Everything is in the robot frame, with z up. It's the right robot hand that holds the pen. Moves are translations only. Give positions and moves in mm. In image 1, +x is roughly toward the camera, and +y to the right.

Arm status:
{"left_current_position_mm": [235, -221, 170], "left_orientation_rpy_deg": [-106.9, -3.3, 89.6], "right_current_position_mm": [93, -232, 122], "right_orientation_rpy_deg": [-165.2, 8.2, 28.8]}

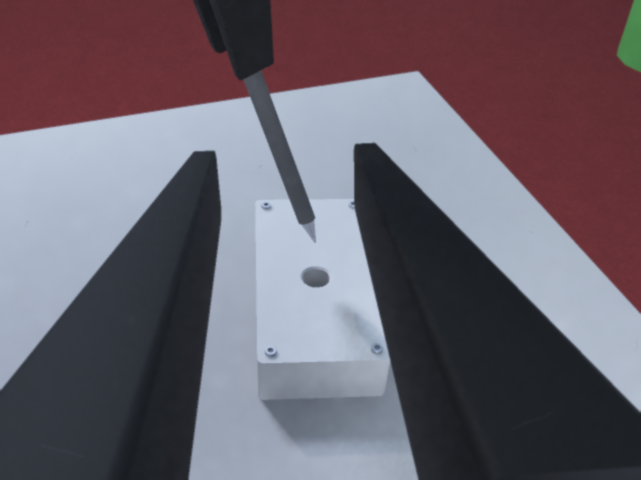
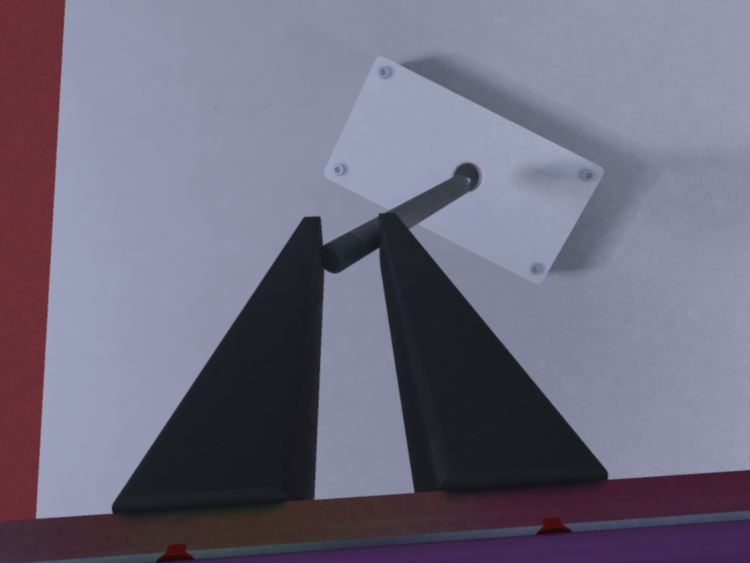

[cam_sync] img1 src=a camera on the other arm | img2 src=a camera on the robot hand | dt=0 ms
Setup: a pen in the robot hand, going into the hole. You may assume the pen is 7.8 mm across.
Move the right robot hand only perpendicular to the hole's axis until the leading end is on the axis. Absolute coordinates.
[93, -231, 122]
